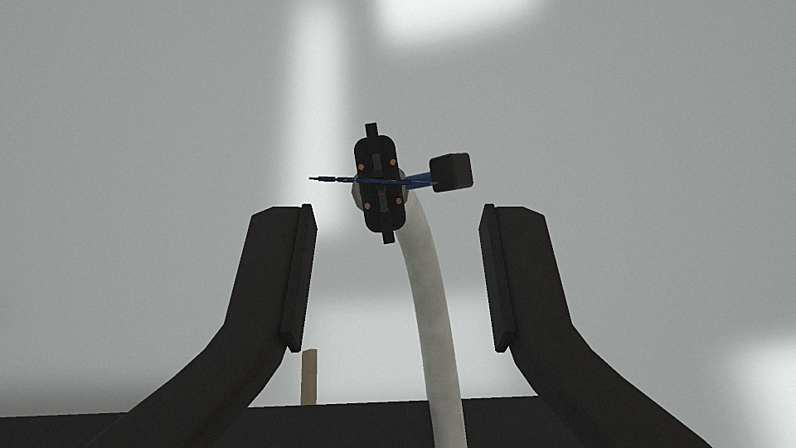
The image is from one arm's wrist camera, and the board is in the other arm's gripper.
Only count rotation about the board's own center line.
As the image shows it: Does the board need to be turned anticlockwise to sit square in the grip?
Yes

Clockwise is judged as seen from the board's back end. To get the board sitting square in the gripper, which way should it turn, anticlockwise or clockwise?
Clockwise

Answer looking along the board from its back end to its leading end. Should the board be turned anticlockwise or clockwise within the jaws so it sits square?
Clockwise
